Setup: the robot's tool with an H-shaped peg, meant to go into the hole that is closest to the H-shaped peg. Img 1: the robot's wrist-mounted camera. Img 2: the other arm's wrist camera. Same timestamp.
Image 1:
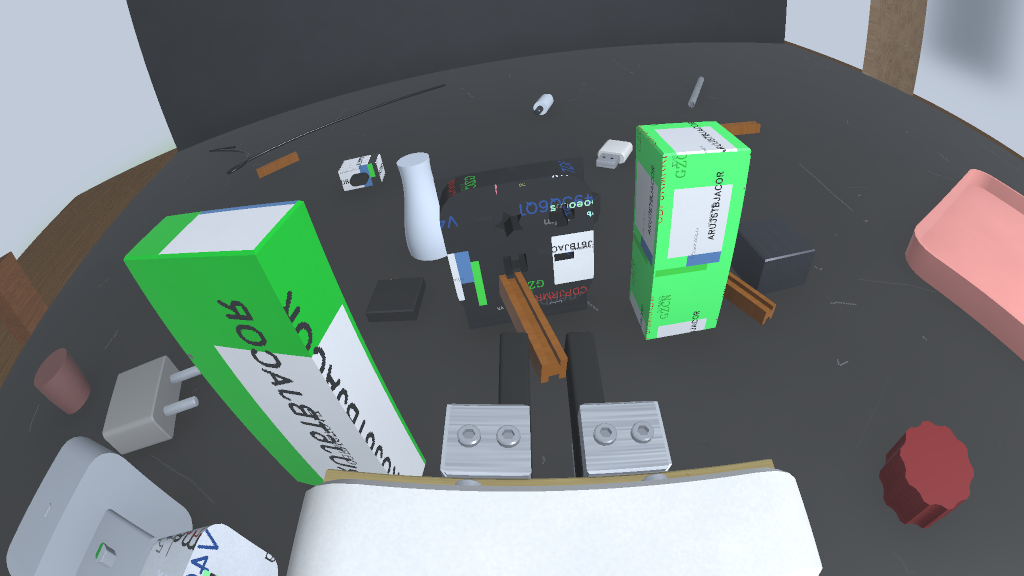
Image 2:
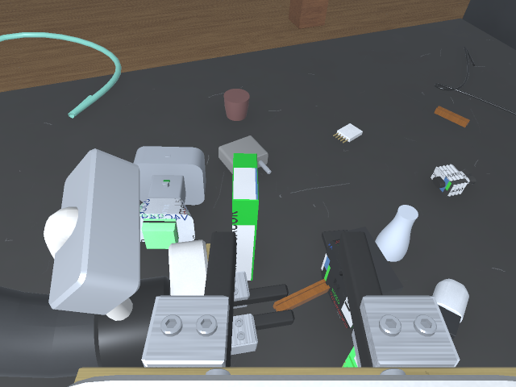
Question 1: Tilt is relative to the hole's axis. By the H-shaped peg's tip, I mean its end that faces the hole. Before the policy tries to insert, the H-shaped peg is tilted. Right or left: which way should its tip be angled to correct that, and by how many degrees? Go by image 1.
Right, 10 degrees

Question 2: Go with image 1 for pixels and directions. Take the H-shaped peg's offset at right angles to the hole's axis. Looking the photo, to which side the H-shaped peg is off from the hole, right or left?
Left

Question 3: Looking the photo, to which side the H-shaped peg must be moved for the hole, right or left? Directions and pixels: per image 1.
Right

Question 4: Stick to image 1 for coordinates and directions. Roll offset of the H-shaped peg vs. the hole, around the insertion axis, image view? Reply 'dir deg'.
cw 7

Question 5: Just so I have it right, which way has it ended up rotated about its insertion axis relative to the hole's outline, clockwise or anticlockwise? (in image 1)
Clockwise

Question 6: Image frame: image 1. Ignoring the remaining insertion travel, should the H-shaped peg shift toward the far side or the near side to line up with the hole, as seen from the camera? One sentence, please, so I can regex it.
It should shift toward the near side.

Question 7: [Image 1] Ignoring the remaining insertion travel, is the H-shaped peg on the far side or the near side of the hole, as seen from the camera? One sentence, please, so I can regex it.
It is on the far side.
